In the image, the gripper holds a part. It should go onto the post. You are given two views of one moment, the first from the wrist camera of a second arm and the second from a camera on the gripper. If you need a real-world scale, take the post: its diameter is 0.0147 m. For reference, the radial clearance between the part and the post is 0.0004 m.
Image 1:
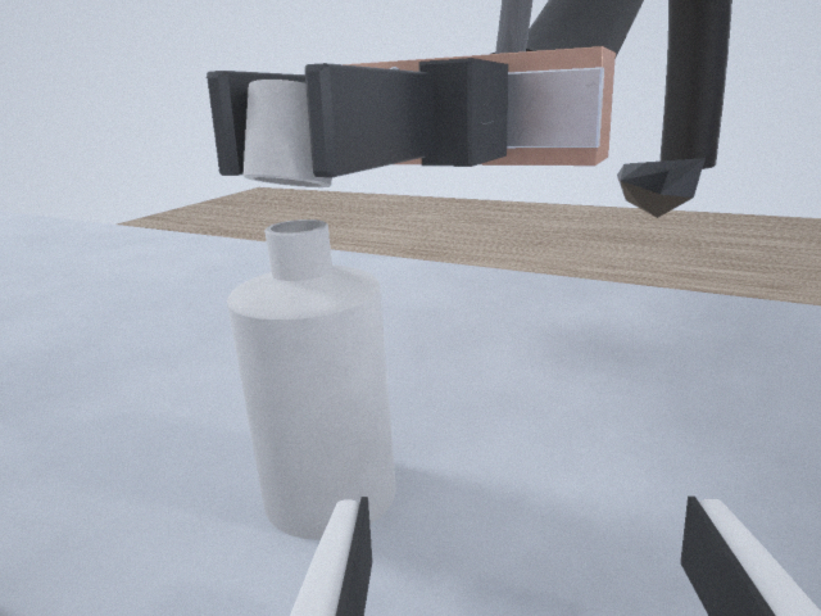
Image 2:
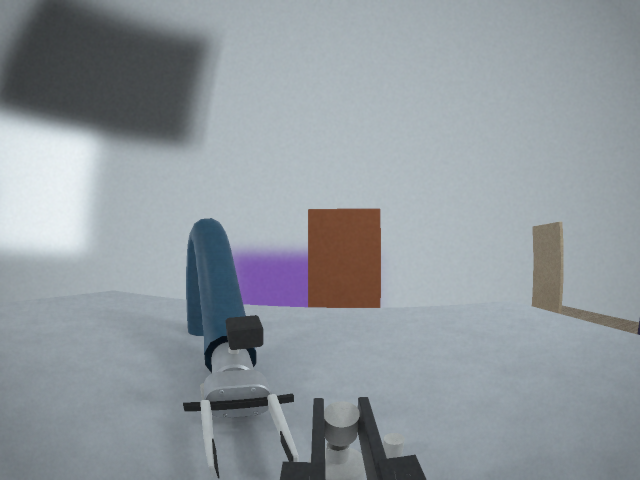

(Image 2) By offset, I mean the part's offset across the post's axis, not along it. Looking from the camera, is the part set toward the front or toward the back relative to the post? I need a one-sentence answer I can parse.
It is set toward the front.

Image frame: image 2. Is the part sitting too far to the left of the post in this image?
No

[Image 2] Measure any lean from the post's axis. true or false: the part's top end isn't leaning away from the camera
true

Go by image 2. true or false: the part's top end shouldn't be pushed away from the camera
false

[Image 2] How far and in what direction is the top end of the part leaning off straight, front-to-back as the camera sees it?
18° toward the camera
